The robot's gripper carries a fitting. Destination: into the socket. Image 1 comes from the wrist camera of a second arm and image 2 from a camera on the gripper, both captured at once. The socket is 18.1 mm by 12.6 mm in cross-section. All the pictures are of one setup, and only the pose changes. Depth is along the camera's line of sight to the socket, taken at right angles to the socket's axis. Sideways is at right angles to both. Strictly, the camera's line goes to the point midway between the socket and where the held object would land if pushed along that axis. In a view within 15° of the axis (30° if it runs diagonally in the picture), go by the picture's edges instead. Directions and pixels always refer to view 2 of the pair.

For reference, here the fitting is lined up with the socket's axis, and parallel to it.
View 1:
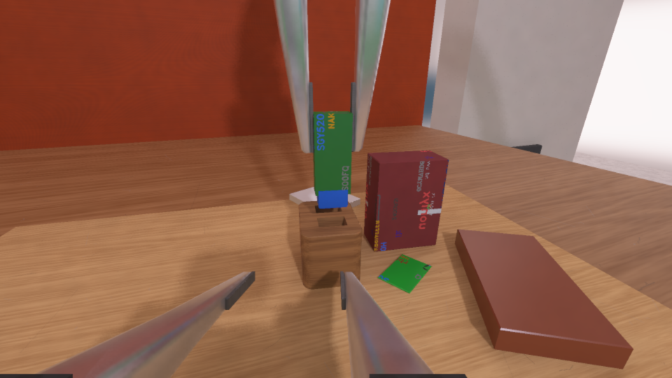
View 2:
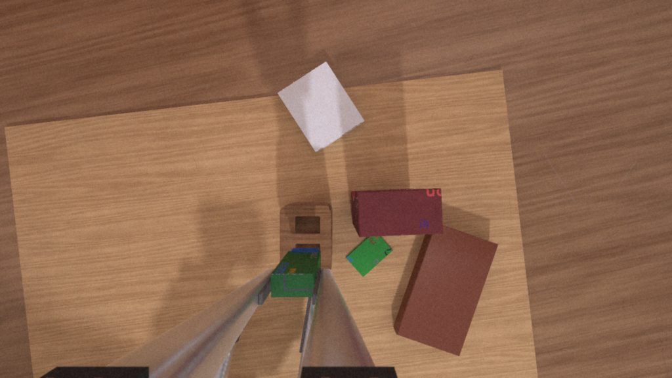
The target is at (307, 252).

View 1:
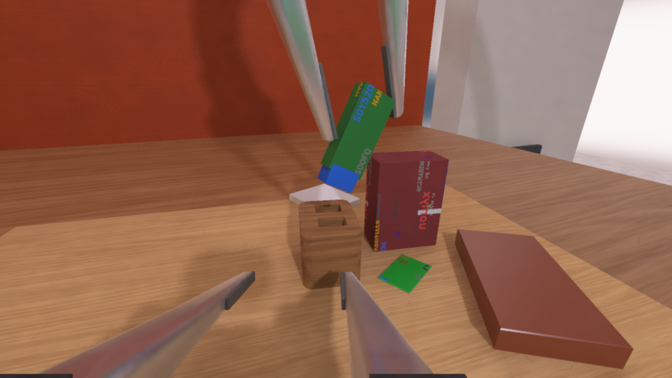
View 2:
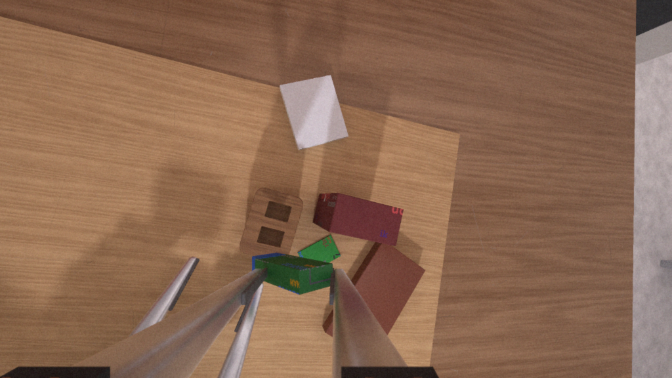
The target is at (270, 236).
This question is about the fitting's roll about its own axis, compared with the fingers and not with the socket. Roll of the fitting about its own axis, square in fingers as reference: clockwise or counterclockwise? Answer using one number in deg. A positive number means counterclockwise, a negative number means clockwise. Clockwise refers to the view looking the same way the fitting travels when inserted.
+2
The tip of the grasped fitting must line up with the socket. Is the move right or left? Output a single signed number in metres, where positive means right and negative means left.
+0.004
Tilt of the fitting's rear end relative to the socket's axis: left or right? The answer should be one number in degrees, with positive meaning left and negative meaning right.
-28
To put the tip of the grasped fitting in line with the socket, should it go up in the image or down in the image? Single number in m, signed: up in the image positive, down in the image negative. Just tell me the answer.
+0.013
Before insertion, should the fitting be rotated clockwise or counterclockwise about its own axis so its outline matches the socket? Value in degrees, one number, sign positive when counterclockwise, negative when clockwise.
-16
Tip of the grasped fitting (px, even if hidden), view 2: (264, 263)
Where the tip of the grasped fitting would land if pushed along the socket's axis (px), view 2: (264, 254)

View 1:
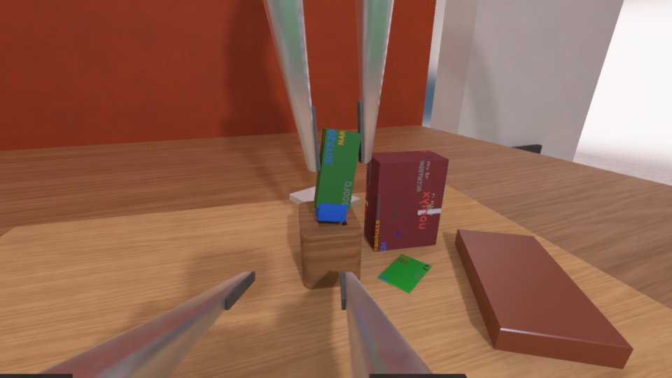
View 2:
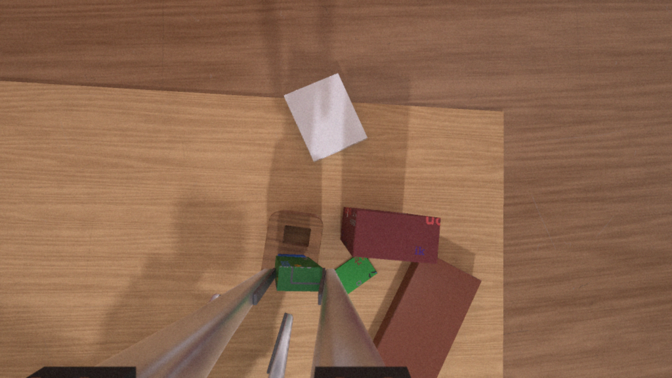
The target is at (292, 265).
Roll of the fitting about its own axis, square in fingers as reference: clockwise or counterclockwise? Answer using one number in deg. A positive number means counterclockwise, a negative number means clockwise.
-4
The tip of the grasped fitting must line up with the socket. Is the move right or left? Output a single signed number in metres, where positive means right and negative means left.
+0.001
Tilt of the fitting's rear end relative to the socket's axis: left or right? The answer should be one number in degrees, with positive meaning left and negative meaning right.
-9
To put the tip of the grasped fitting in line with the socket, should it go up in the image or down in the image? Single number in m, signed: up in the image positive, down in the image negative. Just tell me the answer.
-0.002
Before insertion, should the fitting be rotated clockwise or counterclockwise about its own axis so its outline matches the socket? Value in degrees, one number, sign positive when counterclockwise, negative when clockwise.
-4
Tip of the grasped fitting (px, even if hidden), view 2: (290, 263)
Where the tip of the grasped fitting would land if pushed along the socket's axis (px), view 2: (290, 262)

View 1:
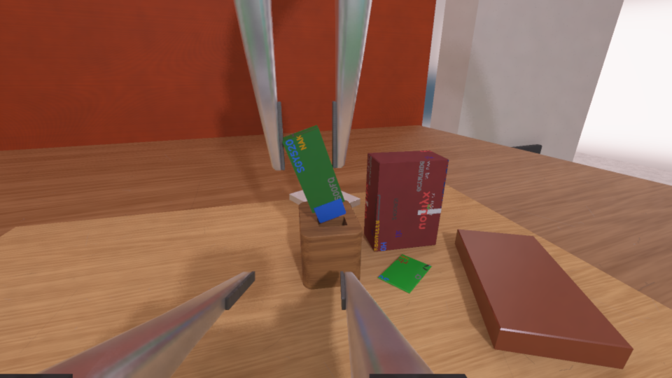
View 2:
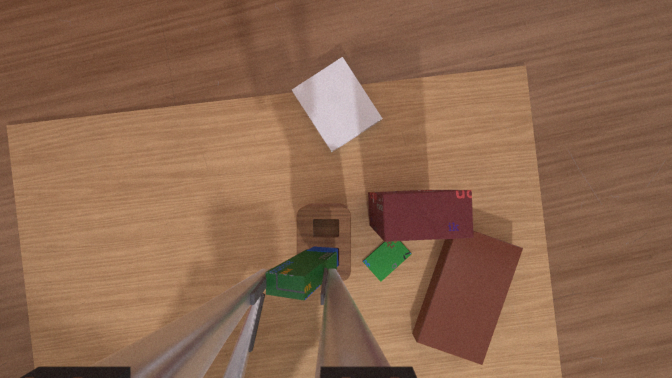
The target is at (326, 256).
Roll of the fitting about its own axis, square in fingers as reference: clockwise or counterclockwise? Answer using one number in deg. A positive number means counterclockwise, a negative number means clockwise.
0
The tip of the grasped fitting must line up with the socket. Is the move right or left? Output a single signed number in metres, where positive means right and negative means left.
0.000
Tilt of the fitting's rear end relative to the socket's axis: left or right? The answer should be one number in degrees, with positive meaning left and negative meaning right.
+19
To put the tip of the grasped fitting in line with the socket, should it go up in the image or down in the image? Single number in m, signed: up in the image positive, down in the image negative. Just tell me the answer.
-0.002
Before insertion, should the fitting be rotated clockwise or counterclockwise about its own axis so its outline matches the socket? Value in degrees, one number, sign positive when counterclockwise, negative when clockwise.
0
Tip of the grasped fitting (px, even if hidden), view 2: (326, 255)
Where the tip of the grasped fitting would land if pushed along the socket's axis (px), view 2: (326, 254)

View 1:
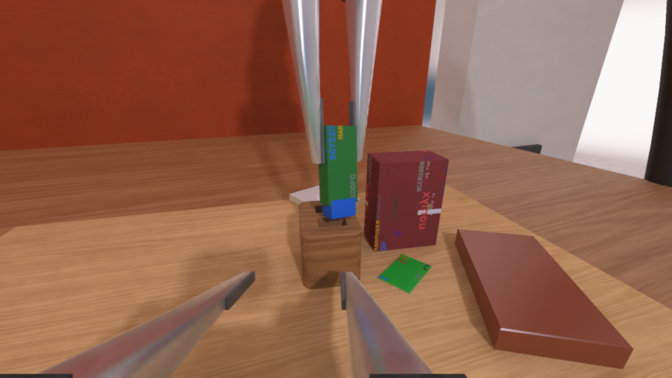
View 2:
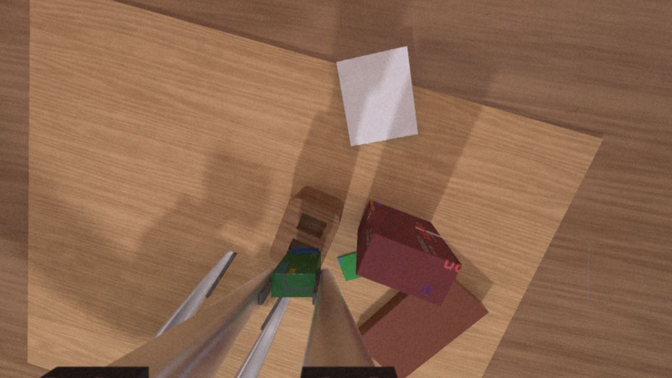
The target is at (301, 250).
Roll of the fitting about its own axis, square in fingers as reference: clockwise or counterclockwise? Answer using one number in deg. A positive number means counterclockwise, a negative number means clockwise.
0
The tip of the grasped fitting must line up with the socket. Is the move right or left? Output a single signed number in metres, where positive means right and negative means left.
-0.005
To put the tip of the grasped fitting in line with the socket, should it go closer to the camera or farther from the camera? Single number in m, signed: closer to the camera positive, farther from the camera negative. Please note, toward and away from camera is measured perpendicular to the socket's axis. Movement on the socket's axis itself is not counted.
0.000
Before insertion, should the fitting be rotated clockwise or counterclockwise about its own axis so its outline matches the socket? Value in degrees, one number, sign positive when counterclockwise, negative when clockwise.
-23
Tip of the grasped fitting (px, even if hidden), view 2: (305, 256)
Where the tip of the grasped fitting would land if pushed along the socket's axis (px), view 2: (307, 253)

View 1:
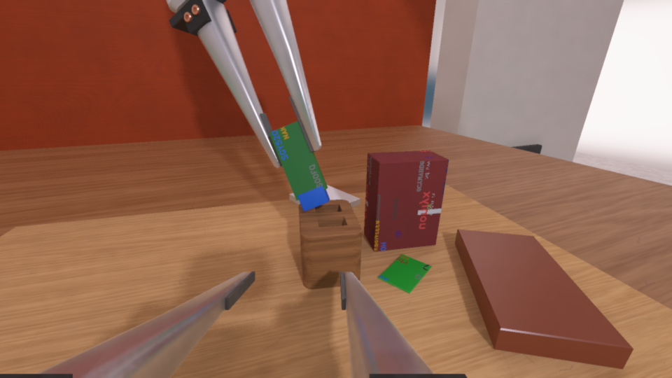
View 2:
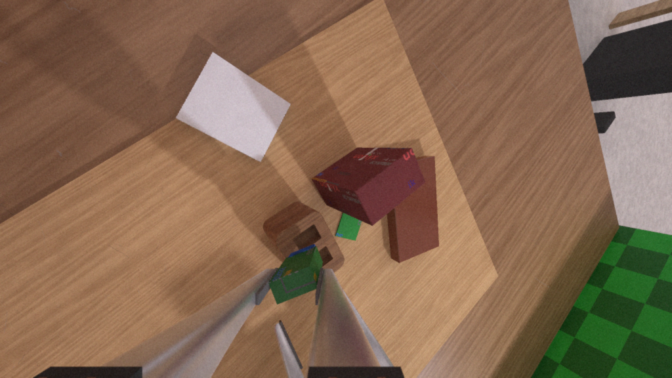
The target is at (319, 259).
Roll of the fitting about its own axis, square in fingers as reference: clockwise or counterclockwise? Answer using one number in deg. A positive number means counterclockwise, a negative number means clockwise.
+22
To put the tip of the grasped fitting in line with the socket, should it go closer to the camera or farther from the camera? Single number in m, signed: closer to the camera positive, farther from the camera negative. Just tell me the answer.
-0.014
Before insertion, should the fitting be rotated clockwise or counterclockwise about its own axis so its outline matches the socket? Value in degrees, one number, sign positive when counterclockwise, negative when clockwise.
+8
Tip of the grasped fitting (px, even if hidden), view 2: (305, 256)
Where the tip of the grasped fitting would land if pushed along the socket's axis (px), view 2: (302, 253)
